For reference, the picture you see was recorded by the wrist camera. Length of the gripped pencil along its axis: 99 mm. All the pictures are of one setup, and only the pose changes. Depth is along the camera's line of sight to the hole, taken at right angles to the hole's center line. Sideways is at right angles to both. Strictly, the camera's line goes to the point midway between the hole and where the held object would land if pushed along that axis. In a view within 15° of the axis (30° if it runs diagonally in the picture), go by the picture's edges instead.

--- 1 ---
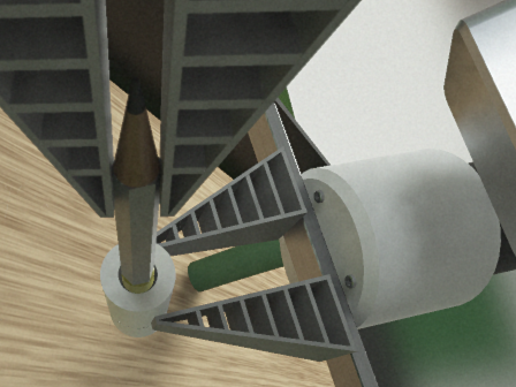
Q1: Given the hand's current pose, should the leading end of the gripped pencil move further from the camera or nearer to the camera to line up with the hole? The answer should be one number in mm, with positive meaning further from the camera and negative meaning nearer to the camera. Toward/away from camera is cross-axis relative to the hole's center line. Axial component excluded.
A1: 1.8
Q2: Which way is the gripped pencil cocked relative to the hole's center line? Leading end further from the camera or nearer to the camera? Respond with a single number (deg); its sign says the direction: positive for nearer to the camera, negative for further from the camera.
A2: 2
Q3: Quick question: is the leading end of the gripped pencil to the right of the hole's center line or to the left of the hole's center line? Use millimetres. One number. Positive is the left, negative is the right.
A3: 0.0
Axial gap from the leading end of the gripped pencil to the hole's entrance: 0.3 mm

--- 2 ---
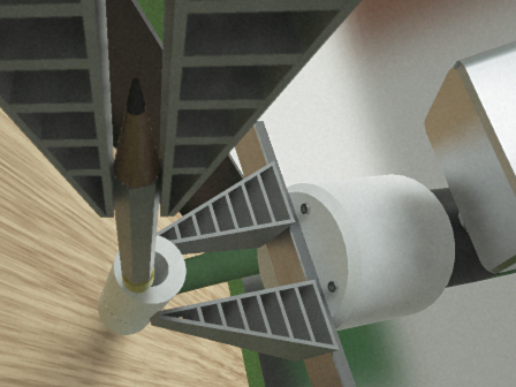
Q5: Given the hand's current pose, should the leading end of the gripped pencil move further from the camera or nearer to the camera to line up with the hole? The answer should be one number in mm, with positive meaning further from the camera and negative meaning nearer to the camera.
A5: 7.2
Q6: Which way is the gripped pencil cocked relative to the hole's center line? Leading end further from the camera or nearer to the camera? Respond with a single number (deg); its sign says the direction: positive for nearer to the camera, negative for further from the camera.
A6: -5
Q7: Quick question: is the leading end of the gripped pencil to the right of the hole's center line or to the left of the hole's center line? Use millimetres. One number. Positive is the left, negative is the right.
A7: 1.8
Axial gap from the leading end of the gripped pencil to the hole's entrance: 4.1 mm

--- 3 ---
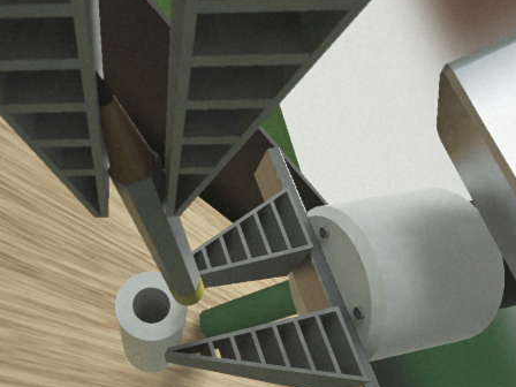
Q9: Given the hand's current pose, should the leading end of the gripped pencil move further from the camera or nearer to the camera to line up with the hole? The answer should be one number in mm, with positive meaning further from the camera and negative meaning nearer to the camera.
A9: -2.3
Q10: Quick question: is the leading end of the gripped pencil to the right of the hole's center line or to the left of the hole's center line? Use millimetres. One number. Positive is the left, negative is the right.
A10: -11.9
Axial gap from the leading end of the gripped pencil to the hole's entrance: 11.3 mm

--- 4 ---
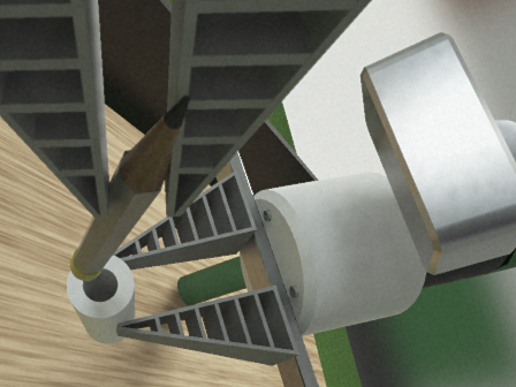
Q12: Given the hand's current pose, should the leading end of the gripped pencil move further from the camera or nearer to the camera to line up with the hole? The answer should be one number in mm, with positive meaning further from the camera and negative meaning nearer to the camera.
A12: -1.0
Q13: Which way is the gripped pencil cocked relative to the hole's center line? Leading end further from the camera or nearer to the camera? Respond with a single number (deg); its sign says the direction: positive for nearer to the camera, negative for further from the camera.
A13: -8
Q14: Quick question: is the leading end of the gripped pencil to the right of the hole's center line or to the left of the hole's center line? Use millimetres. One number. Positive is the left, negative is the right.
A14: 3.3
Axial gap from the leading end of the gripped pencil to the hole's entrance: 21.9 mm

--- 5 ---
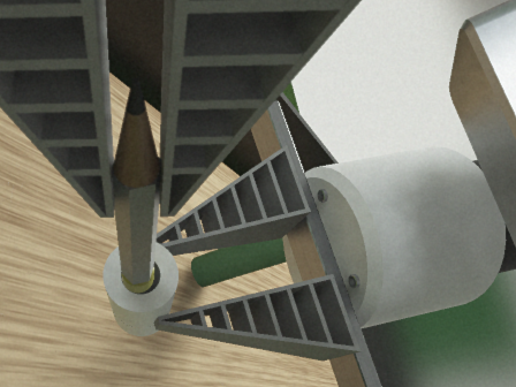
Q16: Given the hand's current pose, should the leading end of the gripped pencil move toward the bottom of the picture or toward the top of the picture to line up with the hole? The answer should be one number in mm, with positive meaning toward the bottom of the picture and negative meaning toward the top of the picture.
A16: -1.3
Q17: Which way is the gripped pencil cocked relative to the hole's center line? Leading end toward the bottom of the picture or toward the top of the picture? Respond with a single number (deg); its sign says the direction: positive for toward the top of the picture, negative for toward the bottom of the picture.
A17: -2
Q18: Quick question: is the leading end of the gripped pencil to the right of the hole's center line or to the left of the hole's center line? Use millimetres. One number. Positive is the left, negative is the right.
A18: 1.0
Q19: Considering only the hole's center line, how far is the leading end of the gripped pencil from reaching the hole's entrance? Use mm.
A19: Can't tell exactly from nearly end-on: about 0 to 4 mm. A side view would settle it.
